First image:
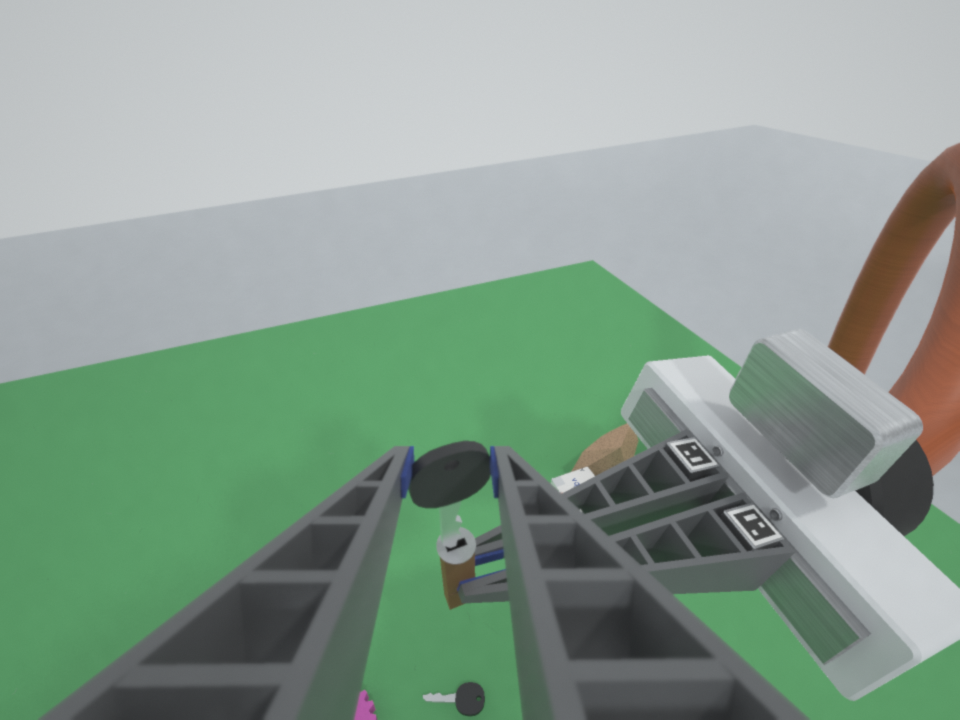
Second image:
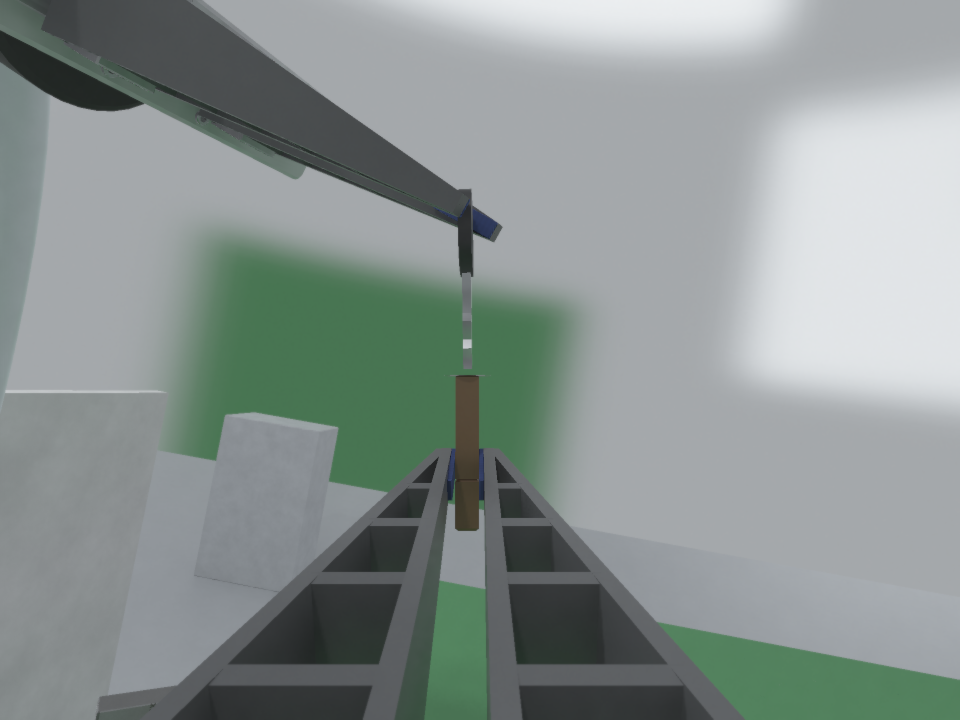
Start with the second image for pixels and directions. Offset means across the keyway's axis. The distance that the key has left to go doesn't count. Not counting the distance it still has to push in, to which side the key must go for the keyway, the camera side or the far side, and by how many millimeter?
To the camera side, 1 mm.
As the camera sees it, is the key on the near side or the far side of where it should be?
the far side
